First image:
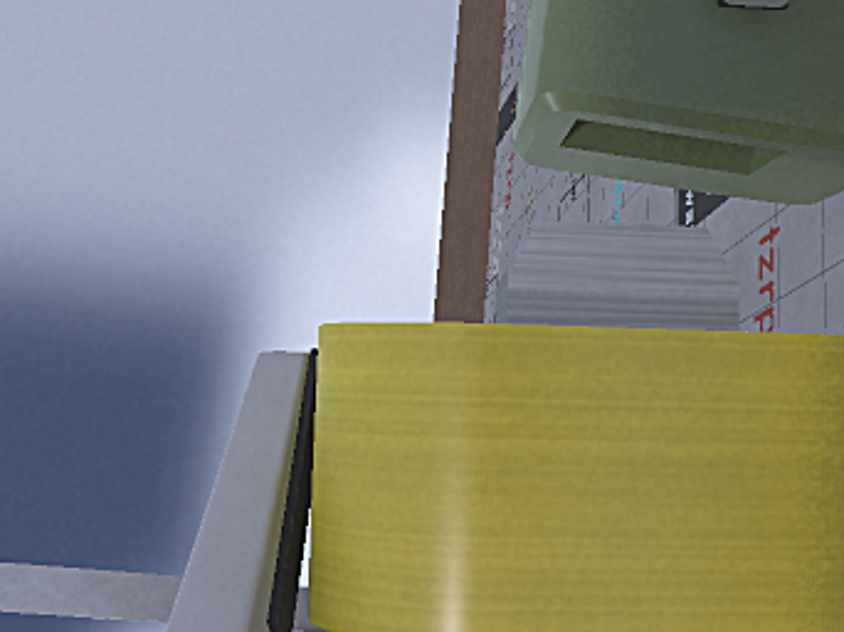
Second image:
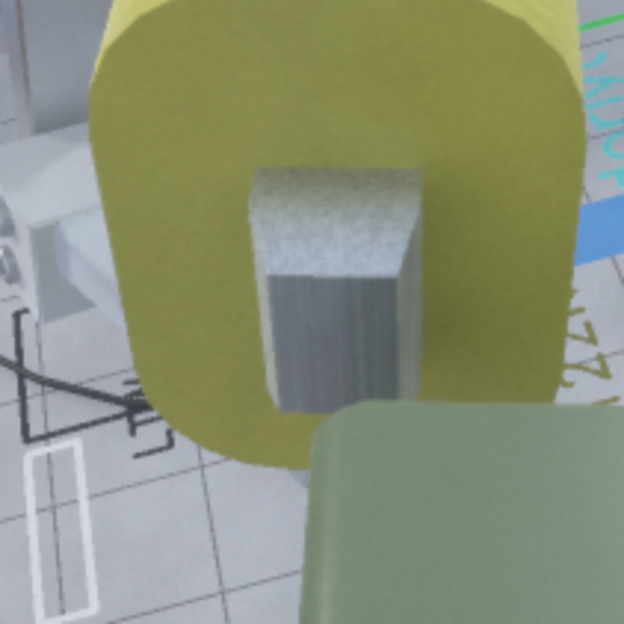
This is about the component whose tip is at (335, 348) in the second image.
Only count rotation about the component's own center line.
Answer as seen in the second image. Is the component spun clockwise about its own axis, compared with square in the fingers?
No
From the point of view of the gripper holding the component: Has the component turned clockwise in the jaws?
Yes
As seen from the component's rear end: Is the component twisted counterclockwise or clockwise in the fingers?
Clockwise
